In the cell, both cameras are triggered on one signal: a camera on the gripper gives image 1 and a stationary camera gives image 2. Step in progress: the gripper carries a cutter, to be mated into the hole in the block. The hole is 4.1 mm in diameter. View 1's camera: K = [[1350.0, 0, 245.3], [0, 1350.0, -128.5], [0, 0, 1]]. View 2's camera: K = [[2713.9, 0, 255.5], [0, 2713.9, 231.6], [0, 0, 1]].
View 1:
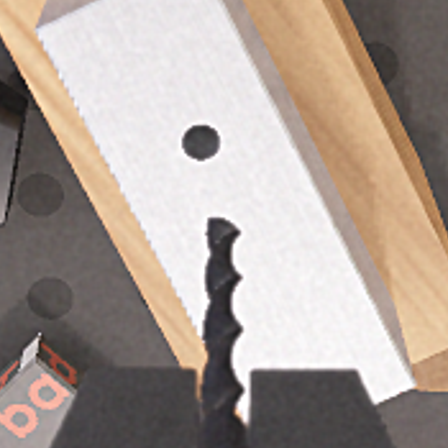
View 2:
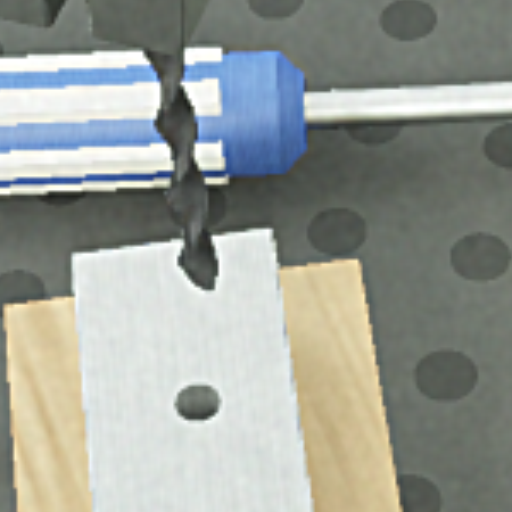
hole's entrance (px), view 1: [201, 142]
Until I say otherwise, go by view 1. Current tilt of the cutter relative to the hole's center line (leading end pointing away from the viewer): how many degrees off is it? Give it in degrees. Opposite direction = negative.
1
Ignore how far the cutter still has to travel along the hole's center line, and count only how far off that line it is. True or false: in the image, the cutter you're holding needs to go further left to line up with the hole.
True
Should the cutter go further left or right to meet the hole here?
left
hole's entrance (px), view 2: [197, 402]
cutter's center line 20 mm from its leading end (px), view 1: [223, 343]
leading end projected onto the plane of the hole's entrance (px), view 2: [220, 409]
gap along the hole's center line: 18.6 mm
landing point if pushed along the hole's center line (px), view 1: [221, 143]
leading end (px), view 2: [200, 279]
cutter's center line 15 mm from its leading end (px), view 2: [181, 158]
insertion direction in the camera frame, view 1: [-0.03, -0.20, 0.98]
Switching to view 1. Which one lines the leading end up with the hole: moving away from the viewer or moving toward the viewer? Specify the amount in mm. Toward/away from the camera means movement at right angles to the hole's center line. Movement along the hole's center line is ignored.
toward, 0.1 mm
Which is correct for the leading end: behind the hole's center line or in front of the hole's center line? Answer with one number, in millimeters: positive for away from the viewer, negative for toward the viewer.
0.1
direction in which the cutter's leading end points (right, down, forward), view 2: [0.08, 0.63, 0.77]
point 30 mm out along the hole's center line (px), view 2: [162, 185]
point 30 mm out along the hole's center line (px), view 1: [200, 289]
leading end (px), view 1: [224, 226]
